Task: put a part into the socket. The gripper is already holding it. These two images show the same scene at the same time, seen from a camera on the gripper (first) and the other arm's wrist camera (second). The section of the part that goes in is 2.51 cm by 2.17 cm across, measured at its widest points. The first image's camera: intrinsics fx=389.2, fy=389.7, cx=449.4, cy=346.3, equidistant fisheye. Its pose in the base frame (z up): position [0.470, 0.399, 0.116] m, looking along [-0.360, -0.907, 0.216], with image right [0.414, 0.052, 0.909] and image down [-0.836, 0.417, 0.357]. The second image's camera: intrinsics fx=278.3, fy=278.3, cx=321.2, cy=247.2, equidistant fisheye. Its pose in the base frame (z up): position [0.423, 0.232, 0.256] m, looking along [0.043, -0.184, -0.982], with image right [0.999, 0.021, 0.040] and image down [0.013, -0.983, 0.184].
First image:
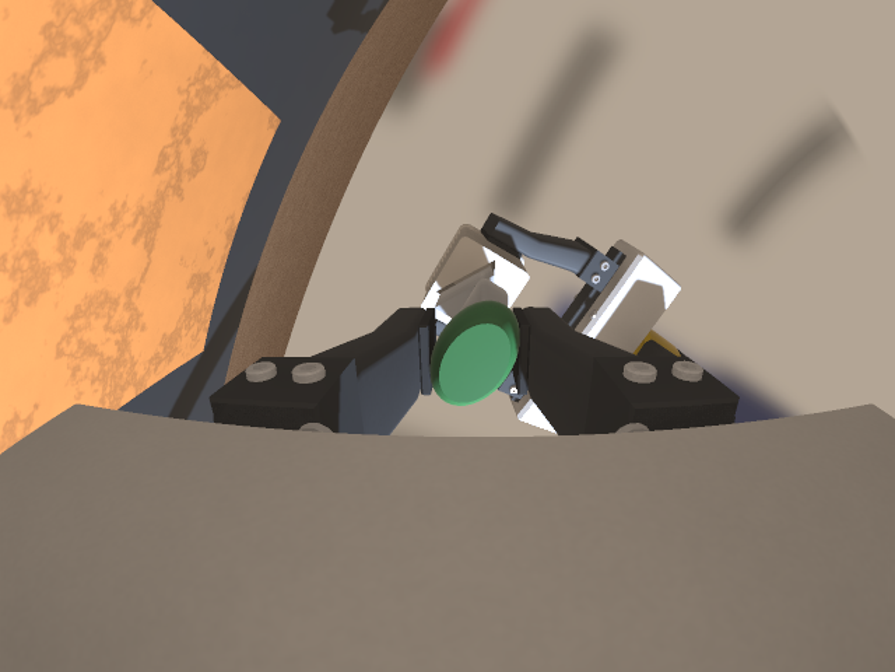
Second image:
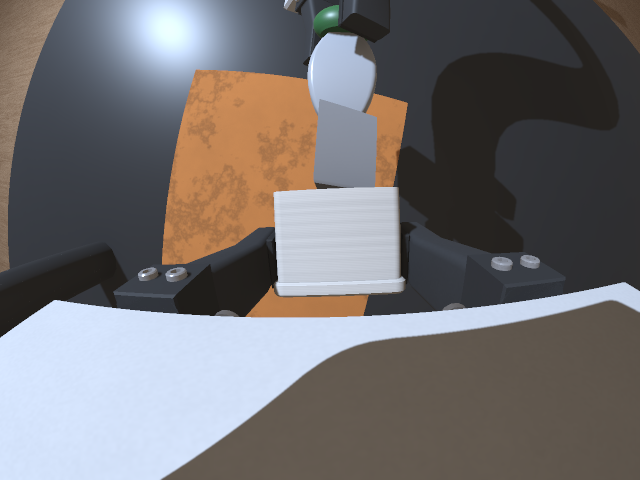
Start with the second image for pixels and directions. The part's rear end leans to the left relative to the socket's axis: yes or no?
no
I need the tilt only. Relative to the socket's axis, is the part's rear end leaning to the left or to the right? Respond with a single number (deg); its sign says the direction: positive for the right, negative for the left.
6
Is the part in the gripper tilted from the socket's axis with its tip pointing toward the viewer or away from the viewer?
toward
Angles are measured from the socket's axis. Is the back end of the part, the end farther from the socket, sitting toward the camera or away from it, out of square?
Away from it
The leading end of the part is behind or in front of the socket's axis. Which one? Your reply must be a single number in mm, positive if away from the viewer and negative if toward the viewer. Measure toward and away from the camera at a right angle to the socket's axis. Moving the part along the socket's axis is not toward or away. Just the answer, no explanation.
0.4
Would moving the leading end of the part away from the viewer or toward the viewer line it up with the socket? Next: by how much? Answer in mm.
0.4 mm toward
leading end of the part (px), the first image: [473, 293]
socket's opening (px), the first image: [474, 292]
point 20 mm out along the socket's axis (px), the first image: [474, 307]
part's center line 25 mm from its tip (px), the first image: [473, 305]
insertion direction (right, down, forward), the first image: [0.05, -0.43, 0.90]
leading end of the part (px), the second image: [335, 189]
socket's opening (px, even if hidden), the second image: [336, 193]
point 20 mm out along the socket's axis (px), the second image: [333, 141]
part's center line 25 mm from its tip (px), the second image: [339, 126]
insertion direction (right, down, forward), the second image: [0.04, 0.99, 0.10]
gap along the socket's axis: 1.5 mm
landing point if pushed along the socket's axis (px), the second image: [335, 193]
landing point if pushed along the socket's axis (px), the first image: [473, 292]
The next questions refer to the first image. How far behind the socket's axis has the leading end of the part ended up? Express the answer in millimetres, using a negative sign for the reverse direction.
0.0
